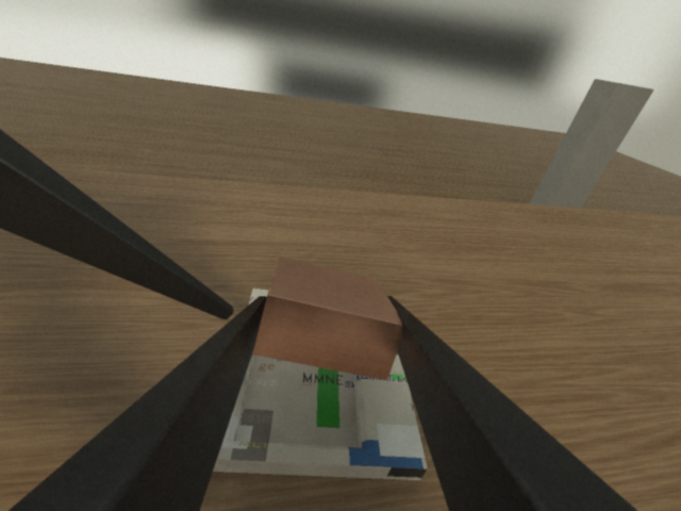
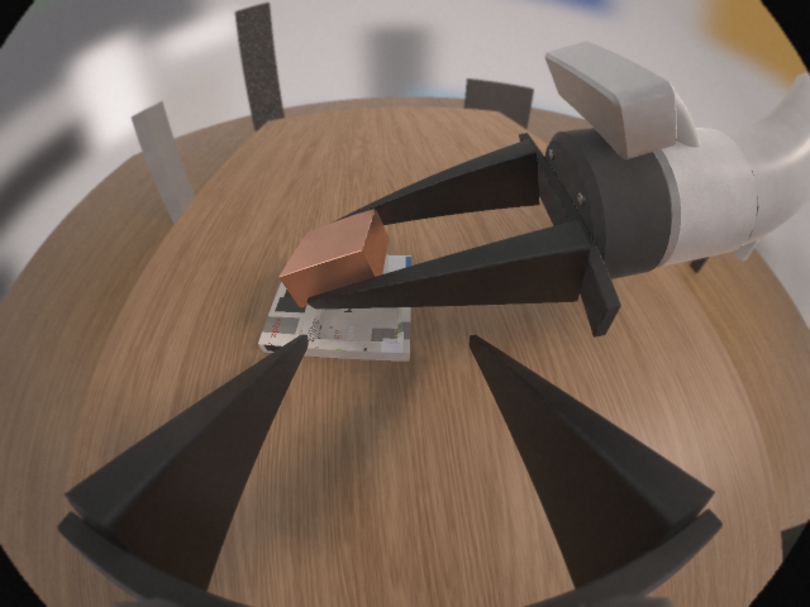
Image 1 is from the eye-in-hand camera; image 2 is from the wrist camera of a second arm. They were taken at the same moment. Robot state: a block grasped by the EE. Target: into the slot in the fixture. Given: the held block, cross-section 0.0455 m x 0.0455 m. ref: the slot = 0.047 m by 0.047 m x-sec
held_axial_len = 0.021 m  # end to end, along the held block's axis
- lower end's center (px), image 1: [318, 334]
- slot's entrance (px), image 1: [303, 383]
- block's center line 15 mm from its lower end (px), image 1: [328, 299]
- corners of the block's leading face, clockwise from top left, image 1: [267, 299], [363, 320], [387, 381], [252, 355]
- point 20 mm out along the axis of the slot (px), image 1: [308, 352]
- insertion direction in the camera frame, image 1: [-0.15, 0.82, 0.55]
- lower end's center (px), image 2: [346, 271]
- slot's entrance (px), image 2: [359, 305]
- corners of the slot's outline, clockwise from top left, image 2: [329, 277], [400, 278], [397, 340], [313, 336]
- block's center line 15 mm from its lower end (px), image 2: [334, 248]
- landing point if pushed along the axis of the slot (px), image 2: [352, 301]
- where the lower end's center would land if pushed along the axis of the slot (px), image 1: [311, 374]
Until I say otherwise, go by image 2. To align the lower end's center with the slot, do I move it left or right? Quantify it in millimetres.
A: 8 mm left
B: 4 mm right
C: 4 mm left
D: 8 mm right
B
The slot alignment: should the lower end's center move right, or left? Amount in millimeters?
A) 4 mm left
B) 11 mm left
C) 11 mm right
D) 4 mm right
D
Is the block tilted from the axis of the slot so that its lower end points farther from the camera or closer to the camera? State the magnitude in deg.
14° closer
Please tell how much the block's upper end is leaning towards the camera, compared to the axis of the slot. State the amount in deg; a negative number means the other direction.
-14
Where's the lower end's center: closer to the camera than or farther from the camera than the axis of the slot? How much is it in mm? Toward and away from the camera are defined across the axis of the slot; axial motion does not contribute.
5 mm farther
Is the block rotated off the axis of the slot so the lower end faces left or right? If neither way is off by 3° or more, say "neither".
right
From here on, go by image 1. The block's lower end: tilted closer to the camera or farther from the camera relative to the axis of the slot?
closer
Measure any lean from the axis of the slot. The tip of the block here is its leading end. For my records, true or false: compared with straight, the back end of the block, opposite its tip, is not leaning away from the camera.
False
